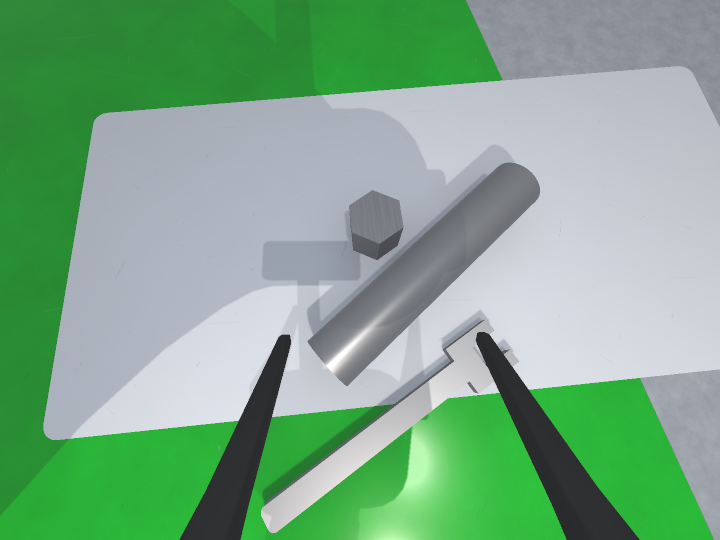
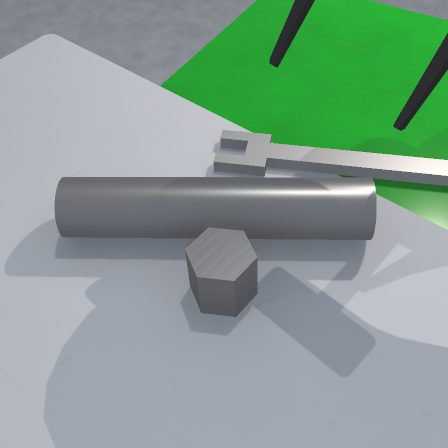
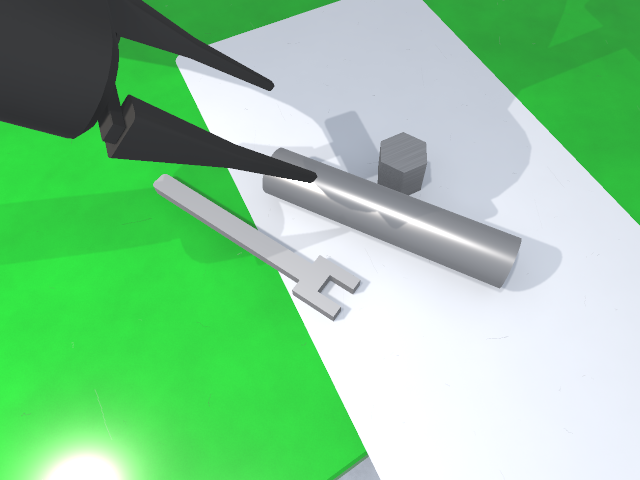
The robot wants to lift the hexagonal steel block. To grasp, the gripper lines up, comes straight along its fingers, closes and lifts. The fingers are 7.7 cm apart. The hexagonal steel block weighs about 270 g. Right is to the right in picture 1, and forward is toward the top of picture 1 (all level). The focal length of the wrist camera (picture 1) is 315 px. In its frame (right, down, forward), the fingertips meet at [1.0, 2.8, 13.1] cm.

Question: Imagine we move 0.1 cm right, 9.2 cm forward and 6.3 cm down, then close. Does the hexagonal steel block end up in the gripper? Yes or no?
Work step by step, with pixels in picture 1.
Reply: Open fingertips: [319, 208] and [431, 207]
Their height above the table: 2.9 cm
Way in: clear.
The fingers overlap it by 1.1 cm from their tips.
Width at the pads: 3.4 cm
Once gripped, the pads press on it head-on.
Weight: about 270 g
Center of mass: [374, 226]
The pads can hold that.
Answer: Yes
